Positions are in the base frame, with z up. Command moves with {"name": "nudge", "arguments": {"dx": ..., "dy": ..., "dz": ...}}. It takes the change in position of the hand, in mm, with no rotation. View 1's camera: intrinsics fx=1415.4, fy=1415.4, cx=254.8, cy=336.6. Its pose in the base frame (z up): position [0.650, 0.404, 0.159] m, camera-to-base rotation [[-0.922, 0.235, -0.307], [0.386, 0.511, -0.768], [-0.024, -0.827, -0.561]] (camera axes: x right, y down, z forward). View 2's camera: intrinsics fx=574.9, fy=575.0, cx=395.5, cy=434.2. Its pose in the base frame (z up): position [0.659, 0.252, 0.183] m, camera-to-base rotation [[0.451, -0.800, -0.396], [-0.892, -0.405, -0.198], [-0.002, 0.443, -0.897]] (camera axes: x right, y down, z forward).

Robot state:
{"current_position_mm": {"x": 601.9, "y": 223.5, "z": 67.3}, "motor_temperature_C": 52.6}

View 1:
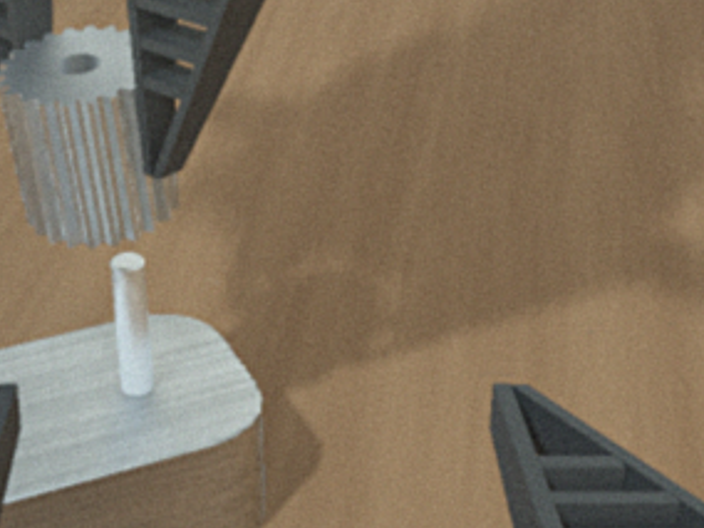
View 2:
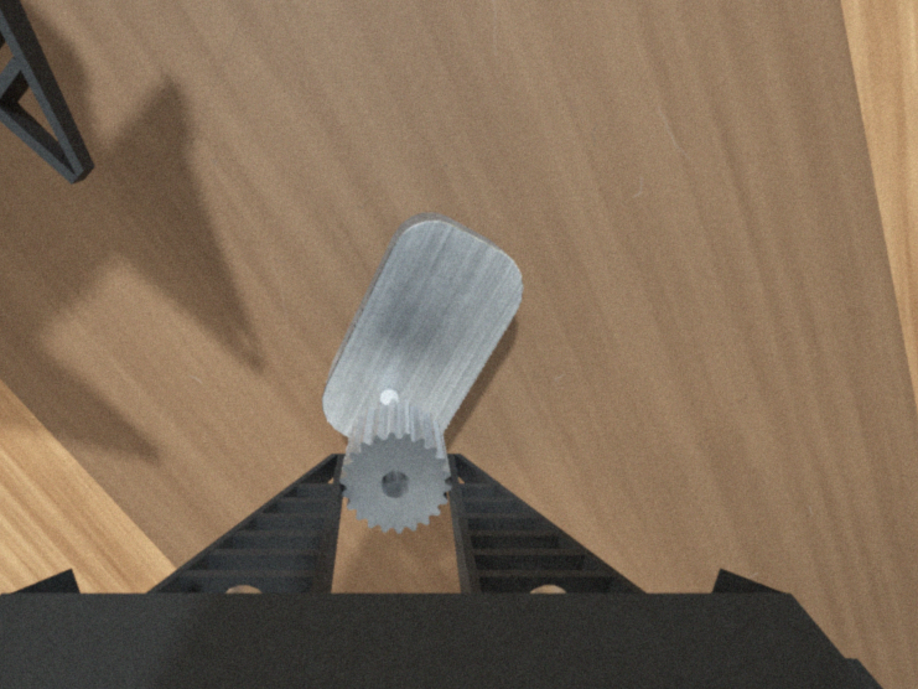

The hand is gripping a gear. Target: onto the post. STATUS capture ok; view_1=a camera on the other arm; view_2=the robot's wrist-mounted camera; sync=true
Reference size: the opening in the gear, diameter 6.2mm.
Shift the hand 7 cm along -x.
{"name": "nudge", "arguments": {"dx": -70.0, "dy": 0.0, "dz": 0.0}}
